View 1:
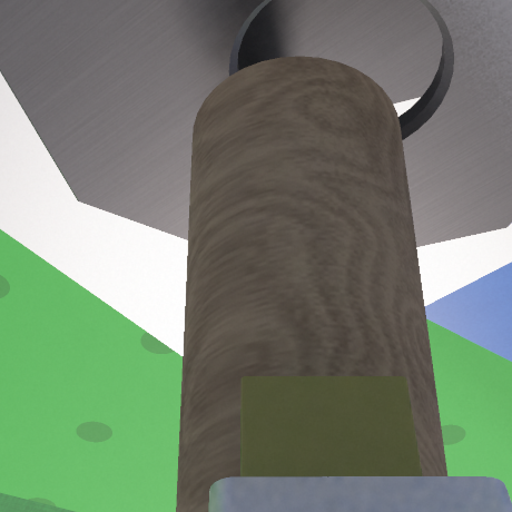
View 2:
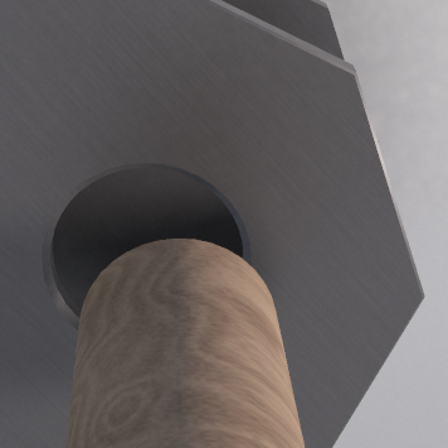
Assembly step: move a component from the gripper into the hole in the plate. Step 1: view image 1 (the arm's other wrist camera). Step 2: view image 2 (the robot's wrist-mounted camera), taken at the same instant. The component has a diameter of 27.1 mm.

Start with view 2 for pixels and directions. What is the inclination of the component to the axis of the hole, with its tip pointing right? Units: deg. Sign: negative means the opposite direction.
-2
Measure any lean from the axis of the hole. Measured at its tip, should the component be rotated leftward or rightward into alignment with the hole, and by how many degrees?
Rightward, 2°
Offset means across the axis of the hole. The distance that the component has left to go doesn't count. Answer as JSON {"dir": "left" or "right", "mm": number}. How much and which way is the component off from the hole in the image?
{"dir": "right", "mm": 5.0}
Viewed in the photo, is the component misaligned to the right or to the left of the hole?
Right
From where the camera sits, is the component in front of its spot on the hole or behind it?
behind
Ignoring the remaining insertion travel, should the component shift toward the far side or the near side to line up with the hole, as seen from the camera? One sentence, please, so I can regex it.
It should shift toward the near side.
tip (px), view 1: (296, 141)
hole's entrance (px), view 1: (341, 72)
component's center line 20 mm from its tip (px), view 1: (301, 255)
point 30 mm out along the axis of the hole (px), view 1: (357, 230)
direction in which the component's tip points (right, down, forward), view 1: [-0.02, -0.78, 0.62]
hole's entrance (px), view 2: (146, 261)
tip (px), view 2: (178, 329)
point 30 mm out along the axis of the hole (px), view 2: (136, 371)
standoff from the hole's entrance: 8.7 mm
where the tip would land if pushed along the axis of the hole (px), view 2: (179, 299)
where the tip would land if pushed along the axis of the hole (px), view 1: (294, 99)
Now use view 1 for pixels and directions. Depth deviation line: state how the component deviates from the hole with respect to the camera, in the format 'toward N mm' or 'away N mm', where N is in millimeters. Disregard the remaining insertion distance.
away 3.9 mm
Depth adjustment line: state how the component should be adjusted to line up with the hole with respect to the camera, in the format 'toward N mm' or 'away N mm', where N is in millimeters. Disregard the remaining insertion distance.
toward 3.9 mm
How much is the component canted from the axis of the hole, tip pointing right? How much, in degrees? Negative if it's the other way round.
0
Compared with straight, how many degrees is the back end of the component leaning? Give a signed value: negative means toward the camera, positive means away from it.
+2°
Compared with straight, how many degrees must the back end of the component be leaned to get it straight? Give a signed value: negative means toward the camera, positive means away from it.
-2°
